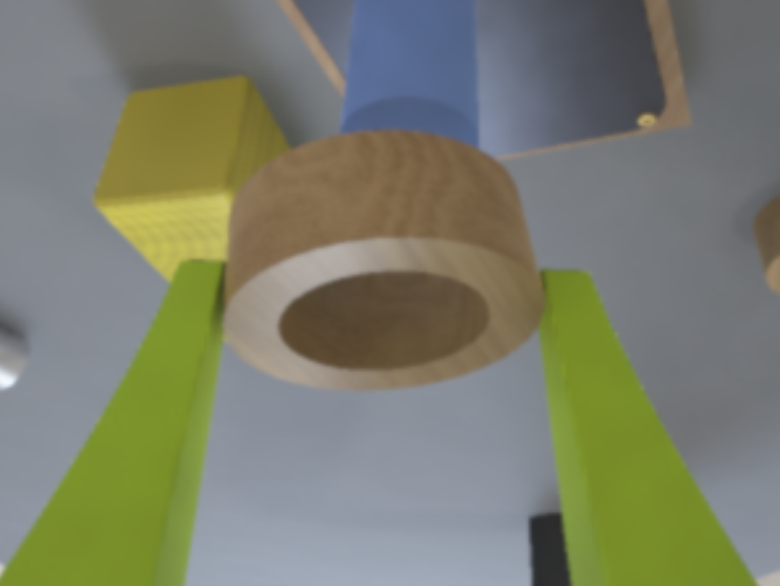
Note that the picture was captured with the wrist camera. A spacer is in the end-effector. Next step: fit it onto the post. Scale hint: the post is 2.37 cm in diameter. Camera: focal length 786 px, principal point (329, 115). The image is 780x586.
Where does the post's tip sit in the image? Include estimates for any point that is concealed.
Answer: (408, 141)

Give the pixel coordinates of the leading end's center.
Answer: (374, 222)

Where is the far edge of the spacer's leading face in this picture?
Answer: (373, 294)

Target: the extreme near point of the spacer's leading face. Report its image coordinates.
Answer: (375, 128)

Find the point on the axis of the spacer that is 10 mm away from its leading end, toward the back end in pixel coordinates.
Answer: (379, 278)

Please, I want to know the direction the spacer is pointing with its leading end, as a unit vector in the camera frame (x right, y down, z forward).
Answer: [-0.04, -0.74, 0.67]

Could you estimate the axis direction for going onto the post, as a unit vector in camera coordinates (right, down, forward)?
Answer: [0.10, -0.77, 0.63]

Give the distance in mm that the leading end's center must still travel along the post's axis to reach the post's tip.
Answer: 16 mm

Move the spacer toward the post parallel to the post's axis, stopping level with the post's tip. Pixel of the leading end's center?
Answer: (379, 142)

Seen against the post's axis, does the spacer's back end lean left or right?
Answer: right

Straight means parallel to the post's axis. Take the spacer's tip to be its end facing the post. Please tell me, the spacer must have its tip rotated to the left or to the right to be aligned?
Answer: To the right.

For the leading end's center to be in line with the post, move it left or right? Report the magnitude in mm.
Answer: 5 mm right

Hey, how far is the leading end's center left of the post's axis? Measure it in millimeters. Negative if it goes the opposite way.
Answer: 5

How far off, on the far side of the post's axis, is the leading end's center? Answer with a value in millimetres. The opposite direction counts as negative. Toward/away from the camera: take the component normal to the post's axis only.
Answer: 1

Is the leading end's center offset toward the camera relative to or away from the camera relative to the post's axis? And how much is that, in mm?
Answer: 1 mm away

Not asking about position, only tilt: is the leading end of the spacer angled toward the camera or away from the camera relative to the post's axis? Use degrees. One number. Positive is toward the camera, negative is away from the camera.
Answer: -3

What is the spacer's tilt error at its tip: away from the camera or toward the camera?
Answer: The tip is off by 3° away from the camera.
